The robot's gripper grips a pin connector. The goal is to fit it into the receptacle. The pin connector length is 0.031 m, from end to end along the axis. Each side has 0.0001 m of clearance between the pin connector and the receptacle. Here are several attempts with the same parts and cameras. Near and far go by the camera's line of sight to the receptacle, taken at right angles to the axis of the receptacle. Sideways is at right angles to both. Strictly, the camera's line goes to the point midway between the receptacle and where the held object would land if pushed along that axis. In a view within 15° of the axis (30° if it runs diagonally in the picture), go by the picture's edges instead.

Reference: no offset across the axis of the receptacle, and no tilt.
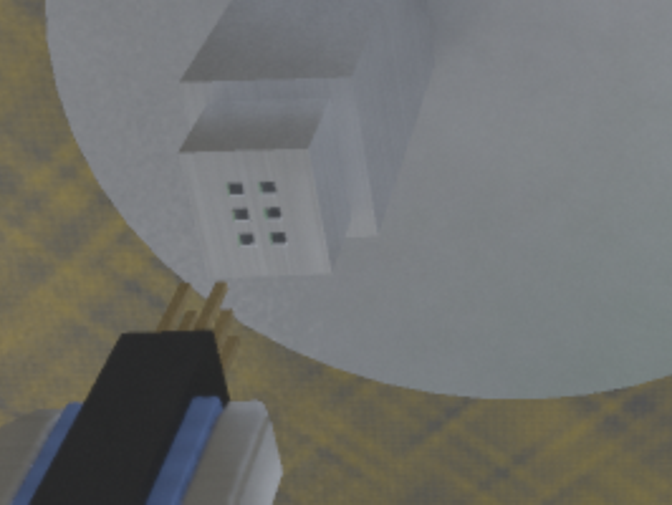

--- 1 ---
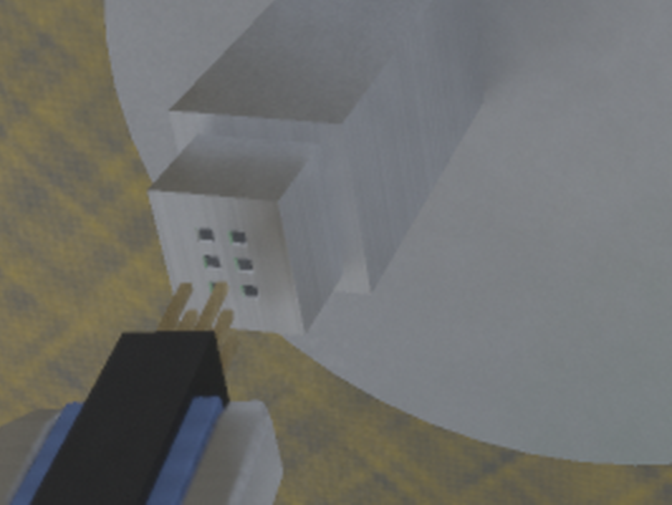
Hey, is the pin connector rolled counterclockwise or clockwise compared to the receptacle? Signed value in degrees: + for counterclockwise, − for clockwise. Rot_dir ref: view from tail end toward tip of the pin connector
-1
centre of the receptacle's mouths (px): (227, 264)

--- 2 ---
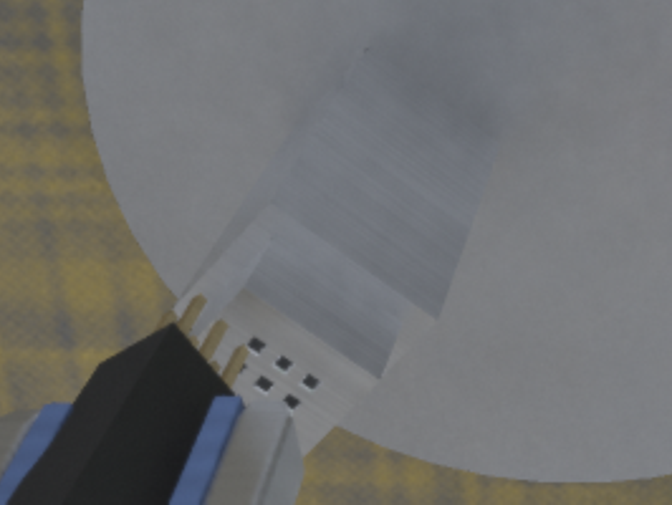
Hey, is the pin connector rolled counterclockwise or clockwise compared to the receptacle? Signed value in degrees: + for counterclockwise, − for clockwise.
-18
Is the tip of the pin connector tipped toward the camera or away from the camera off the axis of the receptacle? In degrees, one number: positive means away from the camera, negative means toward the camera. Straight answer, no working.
4
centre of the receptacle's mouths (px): (273, 375)

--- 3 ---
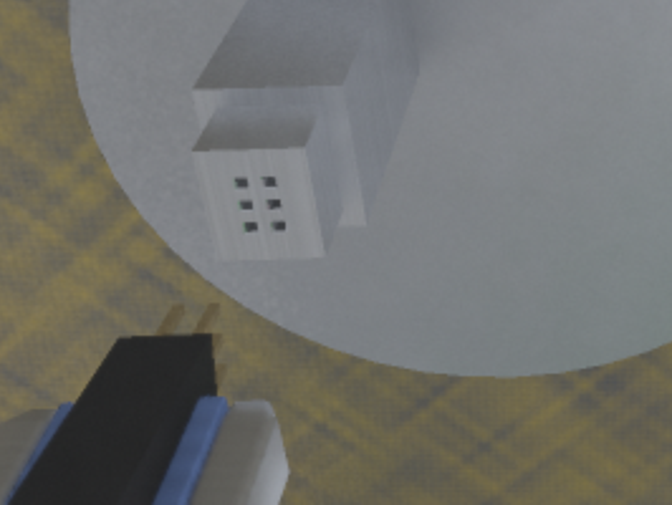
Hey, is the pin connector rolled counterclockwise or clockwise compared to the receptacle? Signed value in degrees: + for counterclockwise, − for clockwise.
-2
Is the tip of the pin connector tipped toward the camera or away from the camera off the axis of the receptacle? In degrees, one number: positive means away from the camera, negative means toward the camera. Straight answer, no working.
11
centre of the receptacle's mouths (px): (259, 205)

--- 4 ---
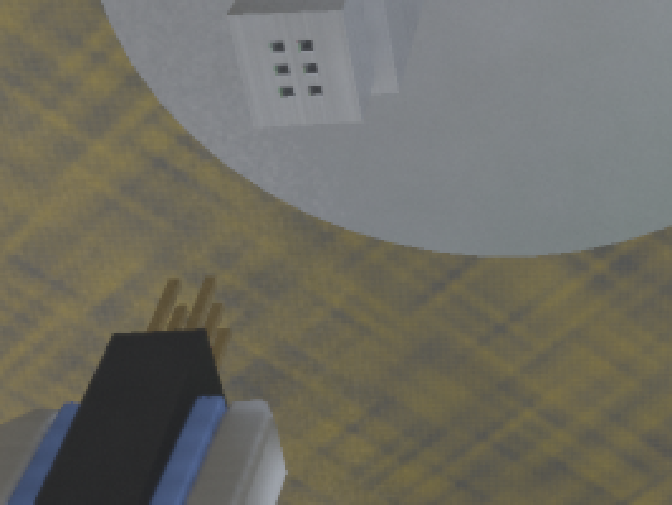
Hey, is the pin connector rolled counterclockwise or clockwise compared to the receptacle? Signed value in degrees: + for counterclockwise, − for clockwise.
0
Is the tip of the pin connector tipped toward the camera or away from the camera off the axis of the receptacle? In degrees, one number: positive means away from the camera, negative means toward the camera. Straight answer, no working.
0
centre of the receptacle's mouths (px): (296, 70)

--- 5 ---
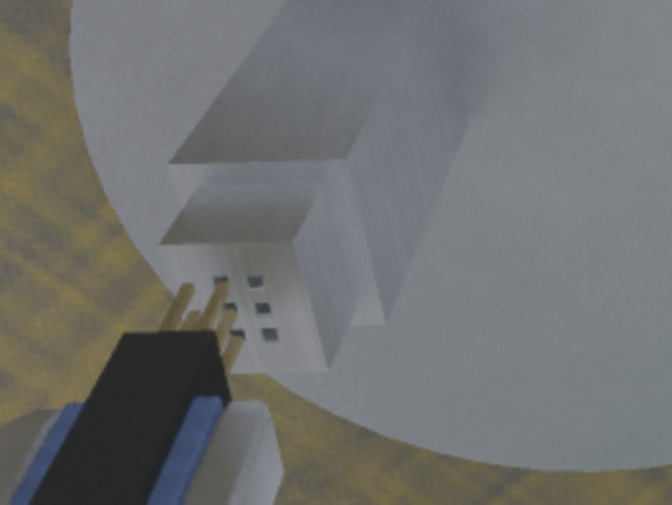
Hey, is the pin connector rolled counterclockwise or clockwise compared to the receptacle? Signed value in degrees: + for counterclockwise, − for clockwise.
-3
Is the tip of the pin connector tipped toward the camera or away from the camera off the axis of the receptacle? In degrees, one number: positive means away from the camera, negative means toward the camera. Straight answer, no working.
2
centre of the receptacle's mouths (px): (245, 309)

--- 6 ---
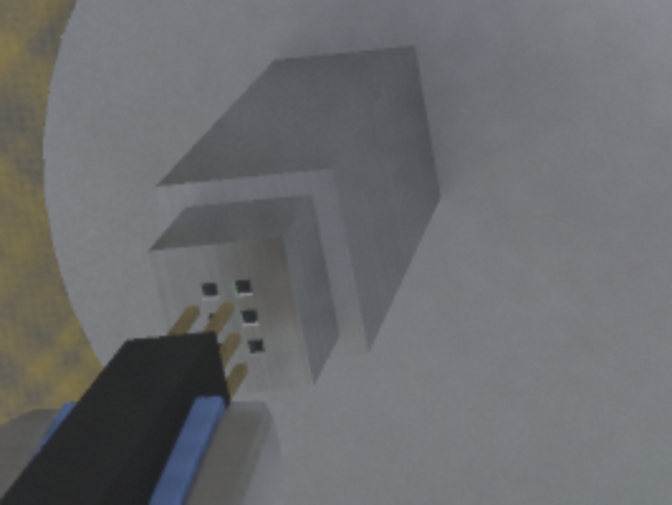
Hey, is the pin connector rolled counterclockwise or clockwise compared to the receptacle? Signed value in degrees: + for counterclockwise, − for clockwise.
0
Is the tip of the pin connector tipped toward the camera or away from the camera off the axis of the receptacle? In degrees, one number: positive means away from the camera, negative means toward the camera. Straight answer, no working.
0
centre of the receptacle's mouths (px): (232, 319)

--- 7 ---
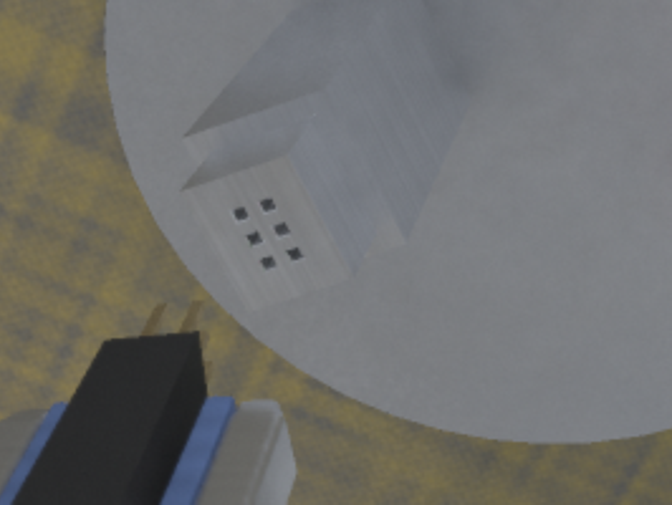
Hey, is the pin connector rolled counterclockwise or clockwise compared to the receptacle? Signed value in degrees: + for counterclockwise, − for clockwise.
-20
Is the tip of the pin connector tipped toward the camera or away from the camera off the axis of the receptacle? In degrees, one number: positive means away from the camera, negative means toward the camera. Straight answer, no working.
7
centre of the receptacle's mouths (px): (267, 235)
